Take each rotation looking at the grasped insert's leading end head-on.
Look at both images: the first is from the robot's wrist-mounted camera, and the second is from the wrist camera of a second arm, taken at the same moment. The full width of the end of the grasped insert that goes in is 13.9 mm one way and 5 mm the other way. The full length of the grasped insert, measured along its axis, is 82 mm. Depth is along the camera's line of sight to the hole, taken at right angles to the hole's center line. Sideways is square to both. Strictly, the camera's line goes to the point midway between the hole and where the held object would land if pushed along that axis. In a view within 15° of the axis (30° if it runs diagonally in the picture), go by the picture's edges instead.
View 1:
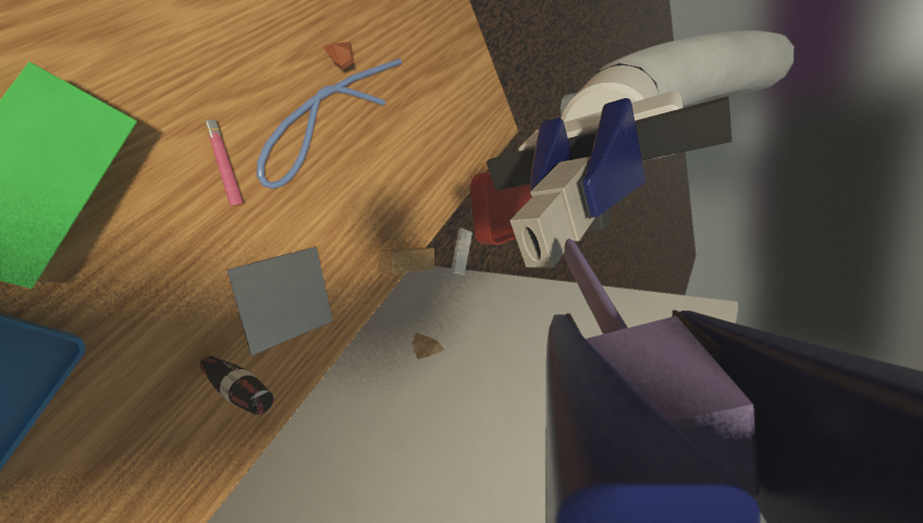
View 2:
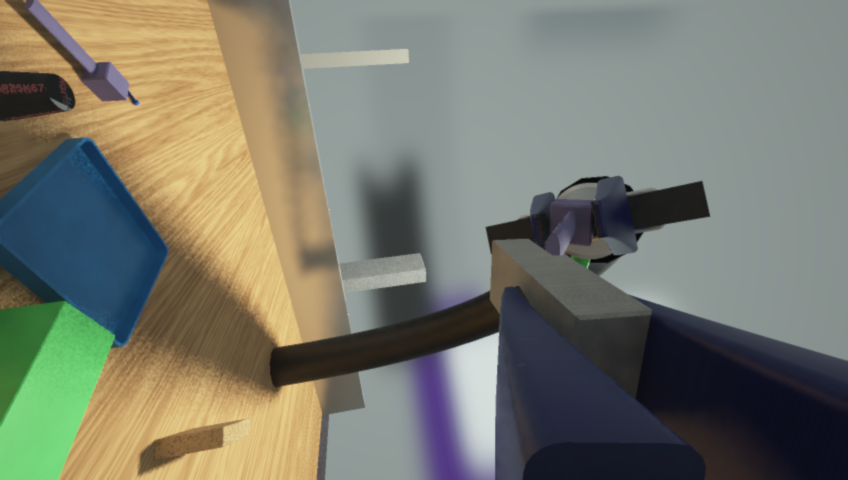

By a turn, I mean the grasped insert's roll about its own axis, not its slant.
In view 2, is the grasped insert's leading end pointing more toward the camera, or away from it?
toward
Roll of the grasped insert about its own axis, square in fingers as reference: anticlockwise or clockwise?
clockwise
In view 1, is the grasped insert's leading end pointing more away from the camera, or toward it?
away
